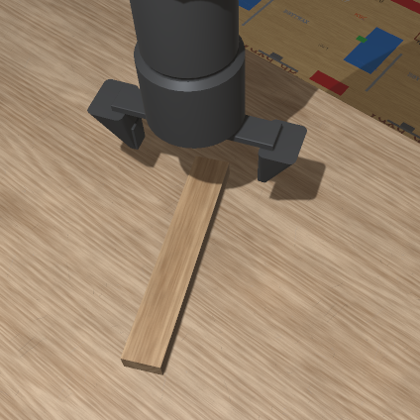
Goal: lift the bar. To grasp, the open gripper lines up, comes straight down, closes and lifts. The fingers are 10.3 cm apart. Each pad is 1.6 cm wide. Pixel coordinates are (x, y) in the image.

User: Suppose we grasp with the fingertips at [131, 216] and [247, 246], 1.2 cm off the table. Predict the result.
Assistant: It's held firmly, and lifts cleanly.
